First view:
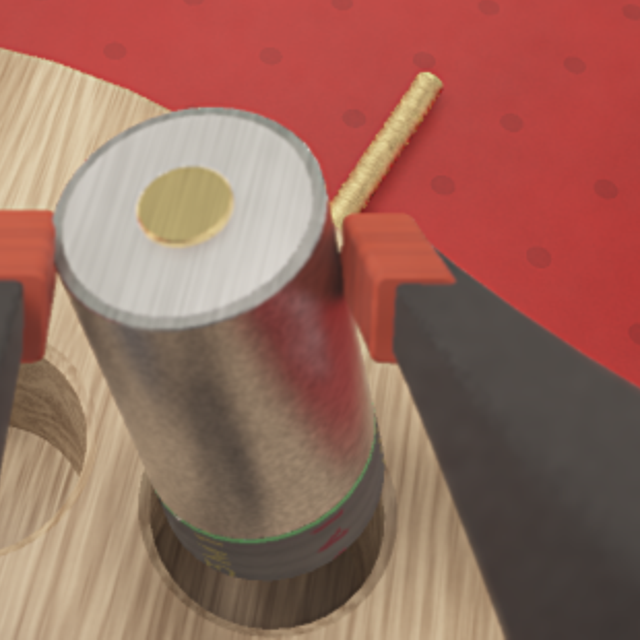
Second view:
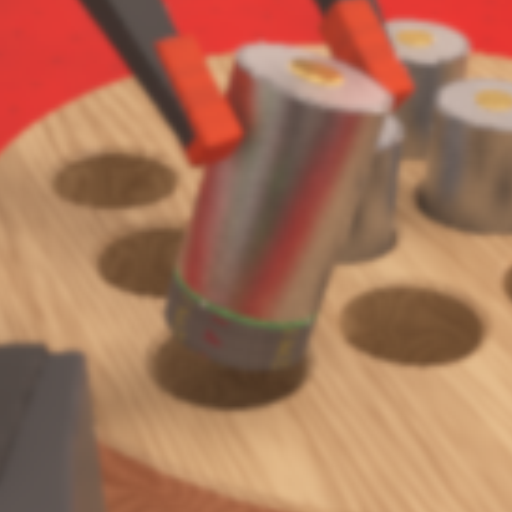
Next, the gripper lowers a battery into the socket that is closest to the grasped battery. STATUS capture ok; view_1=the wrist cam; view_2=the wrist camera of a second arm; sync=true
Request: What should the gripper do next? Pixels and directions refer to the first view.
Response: Tilt the battery's rear end 15 degrees to the right, pivoting on its lower end. Shift the battery 1.1 mm nearer to the camera. Then slide it straight in.
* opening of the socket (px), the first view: [268, 503]
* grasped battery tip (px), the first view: [272, 471]
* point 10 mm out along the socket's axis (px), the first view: [274, 473]
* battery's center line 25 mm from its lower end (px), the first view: [241, 377]
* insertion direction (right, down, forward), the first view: [-0.08, 0.68, 0.73]
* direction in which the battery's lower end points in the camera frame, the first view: [0.18, 0.72, 0.67]
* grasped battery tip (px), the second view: [235, 329]
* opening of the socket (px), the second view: [231, 357]
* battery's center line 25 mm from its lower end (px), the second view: [265, 232]
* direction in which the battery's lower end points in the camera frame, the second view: [-0.29, 0.84, 0.45]
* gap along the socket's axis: 8.3 mm
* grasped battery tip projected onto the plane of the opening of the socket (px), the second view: [234, 359]
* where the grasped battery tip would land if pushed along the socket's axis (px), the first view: [267, 496]
